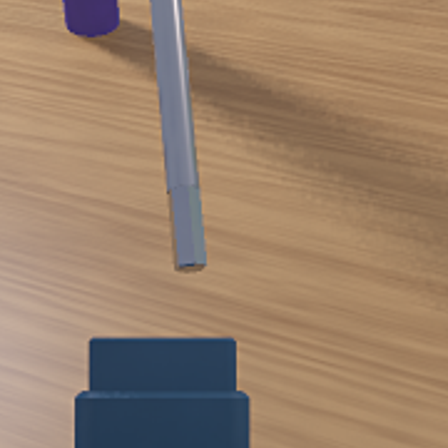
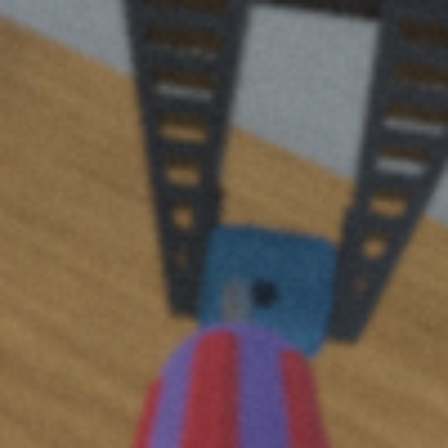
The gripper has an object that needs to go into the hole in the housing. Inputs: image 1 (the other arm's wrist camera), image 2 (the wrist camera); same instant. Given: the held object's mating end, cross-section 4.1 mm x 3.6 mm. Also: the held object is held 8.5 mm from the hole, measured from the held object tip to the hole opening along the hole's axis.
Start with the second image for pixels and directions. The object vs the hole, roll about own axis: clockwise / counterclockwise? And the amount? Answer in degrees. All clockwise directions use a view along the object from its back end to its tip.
Unclear from this view: probably between 21.0 deg clockwise and 17.0 deg counterclockwise. I'd look again from closer, or from another side.
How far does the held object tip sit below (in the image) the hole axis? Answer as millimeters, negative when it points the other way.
-1
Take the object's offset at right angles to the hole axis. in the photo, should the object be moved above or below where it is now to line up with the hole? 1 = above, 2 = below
2
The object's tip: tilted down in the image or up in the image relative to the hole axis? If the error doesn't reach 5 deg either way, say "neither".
up
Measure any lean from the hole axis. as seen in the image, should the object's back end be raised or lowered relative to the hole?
it should be raised.
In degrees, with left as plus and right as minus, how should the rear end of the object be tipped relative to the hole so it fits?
+3.6°
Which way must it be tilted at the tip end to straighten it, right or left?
right
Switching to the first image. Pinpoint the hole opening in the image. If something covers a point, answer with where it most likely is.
[162, 340]
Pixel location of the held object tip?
[190, 269]
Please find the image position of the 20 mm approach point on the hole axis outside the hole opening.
[162, 177]
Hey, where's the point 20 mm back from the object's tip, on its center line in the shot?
[176, 116]
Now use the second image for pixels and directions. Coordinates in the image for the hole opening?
[264, 294]
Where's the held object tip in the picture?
[238, 288]
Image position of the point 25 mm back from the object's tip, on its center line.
[237, 325]
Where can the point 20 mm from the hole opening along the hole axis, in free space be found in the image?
[256, 301]
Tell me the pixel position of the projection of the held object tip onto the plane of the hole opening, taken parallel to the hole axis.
[241, 286]
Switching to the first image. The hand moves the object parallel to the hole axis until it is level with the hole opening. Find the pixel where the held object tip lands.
[191, 340]
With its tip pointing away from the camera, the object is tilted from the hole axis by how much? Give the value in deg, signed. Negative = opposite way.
-7.2
